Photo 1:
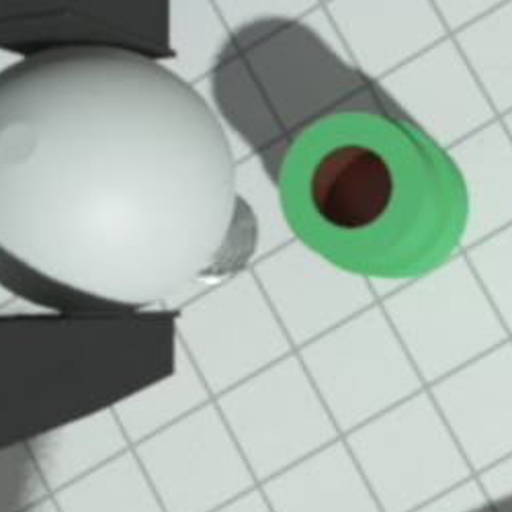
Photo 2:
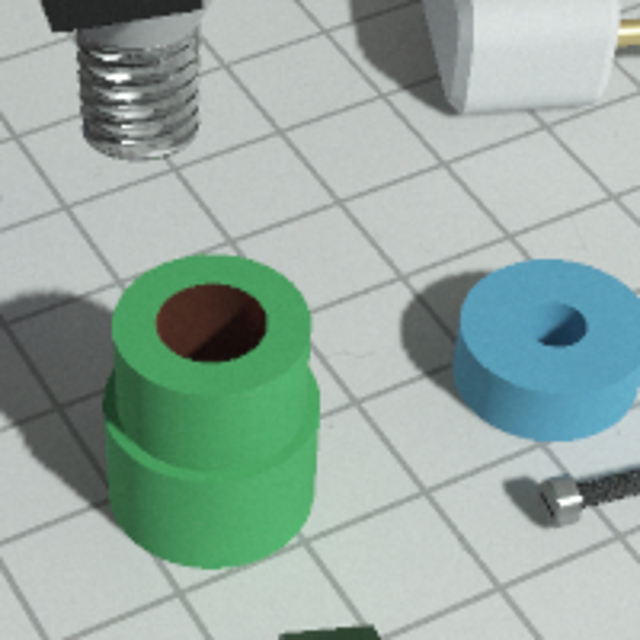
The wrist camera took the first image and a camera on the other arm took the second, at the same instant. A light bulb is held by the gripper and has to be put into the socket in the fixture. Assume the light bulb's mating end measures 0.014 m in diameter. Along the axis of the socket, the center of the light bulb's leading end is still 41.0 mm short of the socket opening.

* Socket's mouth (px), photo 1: [351, 186]
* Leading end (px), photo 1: [214, 237]
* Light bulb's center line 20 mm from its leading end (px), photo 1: [146, 205]
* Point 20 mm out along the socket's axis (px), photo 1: [316, 171]
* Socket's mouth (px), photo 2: [211, 322]
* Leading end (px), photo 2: [140, 130]
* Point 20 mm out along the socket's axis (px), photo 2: [211, 206]
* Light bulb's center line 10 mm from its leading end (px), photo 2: [138, 49]
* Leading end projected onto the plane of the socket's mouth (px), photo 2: [150, 385]
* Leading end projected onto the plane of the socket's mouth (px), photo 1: [309, 253]

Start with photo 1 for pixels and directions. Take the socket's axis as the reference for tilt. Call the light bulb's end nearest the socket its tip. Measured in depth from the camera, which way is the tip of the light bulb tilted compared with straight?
Toward the camera

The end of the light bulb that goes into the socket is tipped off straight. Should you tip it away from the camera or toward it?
away

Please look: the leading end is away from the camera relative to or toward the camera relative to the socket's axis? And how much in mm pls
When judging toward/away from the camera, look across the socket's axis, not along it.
4 mm away

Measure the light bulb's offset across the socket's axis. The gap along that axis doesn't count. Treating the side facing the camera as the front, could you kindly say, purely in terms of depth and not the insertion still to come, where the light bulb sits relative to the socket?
Behind it

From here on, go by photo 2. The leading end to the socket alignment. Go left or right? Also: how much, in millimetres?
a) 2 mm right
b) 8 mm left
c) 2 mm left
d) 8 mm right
d

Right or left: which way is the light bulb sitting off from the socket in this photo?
left
